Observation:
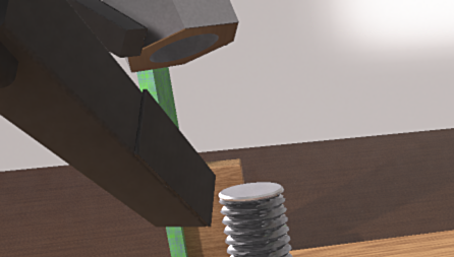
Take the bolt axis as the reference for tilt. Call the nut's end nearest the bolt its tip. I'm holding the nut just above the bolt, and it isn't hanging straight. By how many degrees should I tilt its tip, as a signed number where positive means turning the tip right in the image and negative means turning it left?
-14.6°
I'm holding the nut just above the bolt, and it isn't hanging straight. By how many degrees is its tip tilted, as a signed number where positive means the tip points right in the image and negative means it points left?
14.6°
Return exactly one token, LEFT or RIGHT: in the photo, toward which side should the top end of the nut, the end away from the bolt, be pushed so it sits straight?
RIGHT
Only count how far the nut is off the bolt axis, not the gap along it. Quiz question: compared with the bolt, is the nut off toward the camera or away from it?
Away from it
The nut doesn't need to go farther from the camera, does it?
No, it doesn't.
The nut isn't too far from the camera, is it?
Yes, it is.
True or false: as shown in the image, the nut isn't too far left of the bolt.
False
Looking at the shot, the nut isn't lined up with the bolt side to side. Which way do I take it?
Right
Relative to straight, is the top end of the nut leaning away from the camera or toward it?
It leans 16.2 degrees away from the camera.
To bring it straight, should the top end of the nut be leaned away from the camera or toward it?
Lean it 16.2 degrees toward the camera.
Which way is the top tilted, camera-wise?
Away from the camera.
